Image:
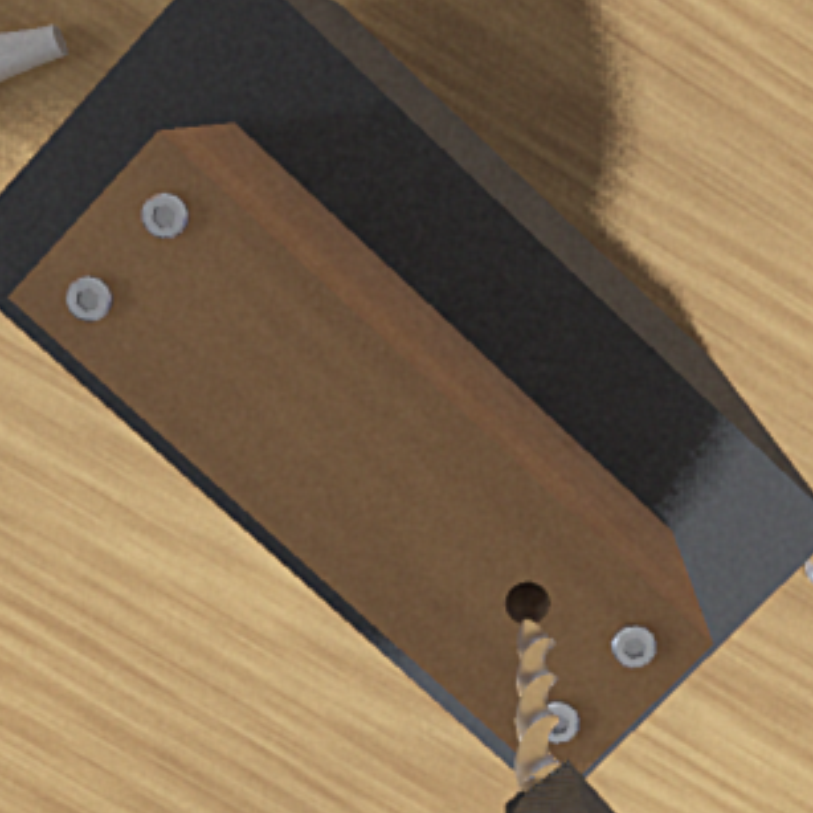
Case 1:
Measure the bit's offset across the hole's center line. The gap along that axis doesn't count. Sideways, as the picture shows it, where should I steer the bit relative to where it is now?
Further left

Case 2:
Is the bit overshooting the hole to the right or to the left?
right

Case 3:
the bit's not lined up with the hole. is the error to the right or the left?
to the right

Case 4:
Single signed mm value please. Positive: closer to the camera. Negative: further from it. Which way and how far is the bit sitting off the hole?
1
